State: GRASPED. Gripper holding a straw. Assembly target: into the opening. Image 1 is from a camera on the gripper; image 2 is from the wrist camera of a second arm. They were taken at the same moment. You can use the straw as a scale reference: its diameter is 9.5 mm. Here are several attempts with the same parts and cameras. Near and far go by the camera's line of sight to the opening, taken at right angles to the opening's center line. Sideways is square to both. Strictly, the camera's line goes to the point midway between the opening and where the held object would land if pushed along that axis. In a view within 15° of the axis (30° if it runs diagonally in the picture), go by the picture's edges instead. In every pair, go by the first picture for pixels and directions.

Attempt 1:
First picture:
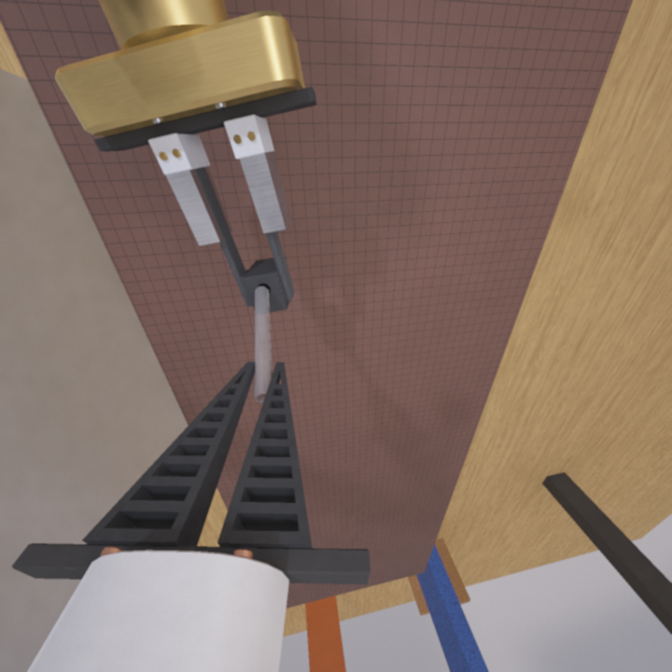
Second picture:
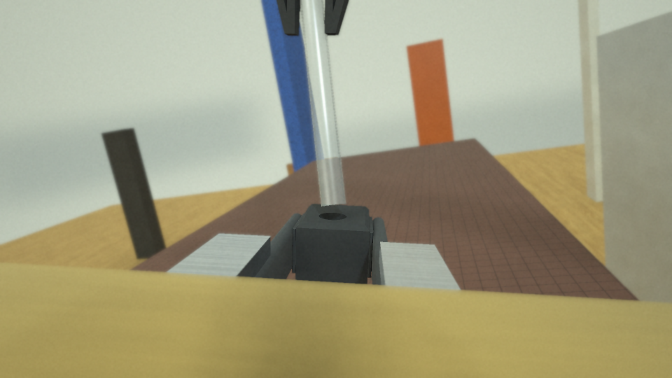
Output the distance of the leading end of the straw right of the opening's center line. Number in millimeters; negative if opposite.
-0.5
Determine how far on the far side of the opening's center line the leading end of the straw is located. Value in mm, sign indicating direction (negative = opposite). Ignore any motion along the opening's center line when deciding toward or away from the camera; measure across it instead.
0.0
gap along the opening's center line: 4.4 mm

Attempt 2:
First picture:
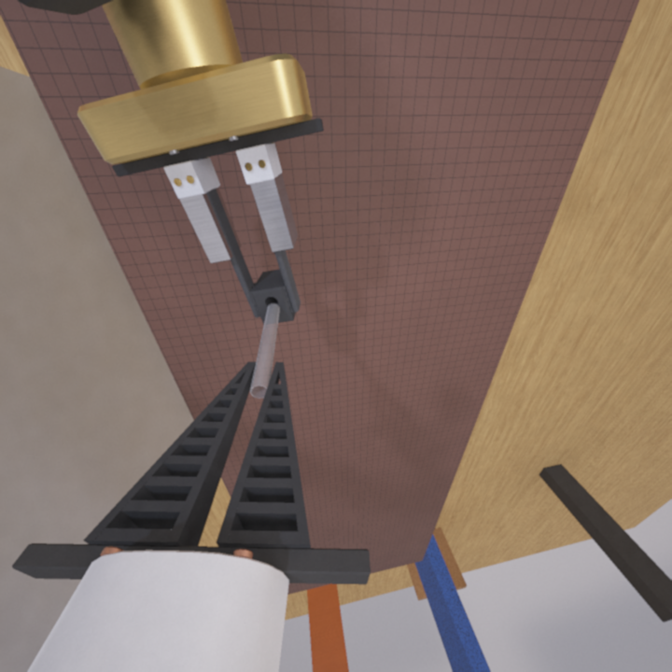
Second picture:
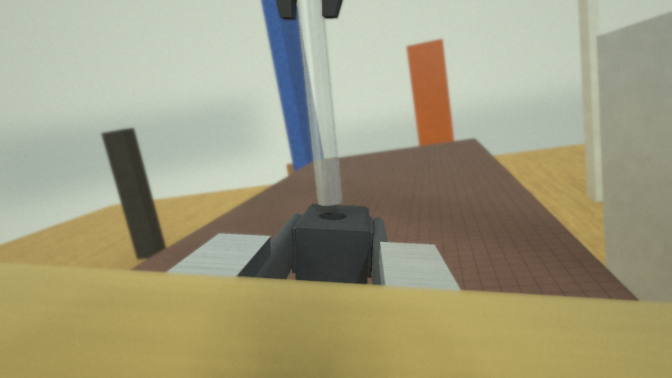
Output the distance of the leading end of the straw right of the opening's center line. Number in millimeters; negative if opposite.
3.3
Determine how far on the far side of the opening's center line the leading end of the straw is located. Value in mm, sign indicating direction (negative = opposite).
2.1
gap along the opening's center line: 4.4 mm

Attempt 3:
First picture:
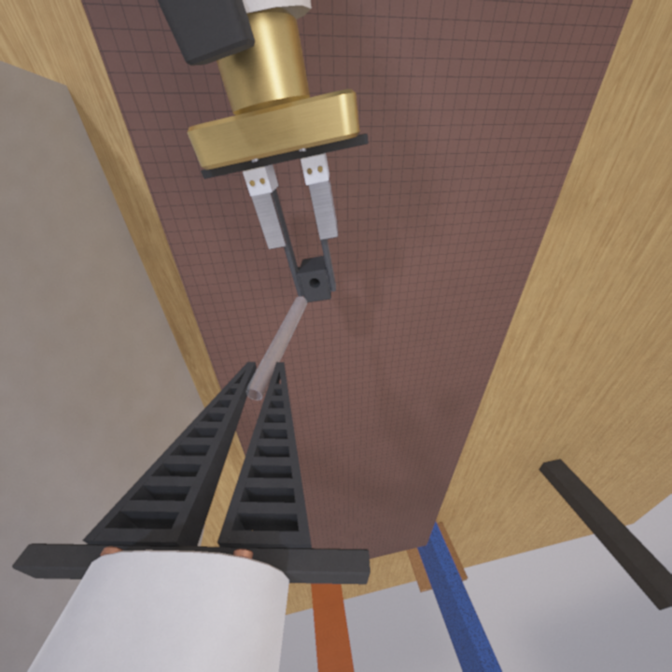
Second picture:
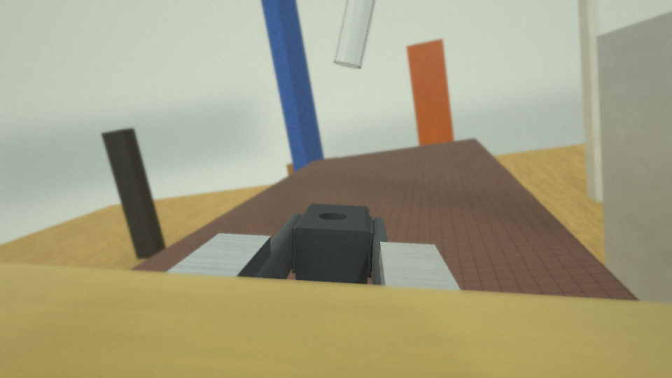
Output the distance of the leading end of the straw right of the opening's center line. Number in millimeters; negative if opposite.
-7.8
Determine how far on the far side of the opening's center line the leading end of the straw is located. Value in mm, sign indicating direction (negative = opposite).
-7.3
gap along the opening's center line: 54.5 mm
